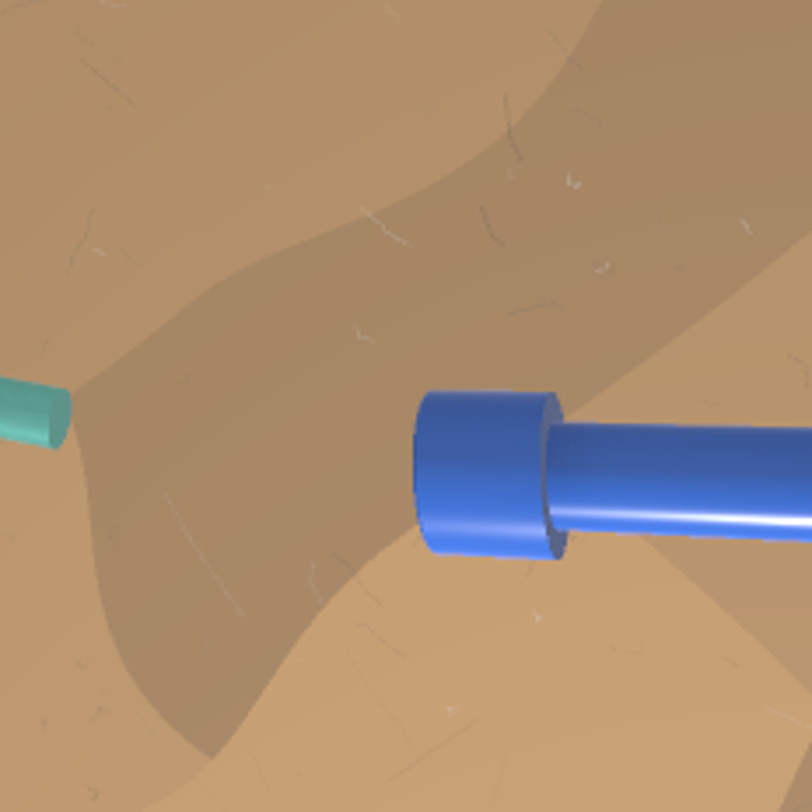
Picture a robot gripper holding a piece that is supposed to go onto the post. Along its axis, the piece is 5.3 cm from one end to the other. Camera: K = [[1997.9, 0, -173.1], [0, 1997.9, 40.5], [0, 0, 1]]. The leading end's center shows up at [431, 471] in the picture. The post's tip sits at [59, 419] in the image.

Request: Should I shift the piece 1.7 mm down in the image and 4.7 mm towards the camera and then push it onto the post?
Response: Not yet. Tilt the piece's tail end 9° down in the image and 3° away from the camera, pivoting on its leading end. Then make that move, and guide it straight on.
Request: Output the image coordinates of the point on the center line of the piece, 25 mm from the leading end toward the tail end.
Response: [783, 483]
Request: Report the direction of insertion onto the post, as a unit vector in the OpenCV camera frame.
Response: [-0.88, -0.10, 0.47]
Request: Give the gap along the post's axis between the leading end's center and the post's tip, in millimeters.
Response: 29.2 mm
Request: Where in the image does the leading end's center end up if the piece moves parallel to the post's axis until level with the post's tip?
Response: [82, 402]
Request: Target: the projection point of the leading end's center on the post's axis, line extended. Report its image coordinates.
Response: [416, 490]
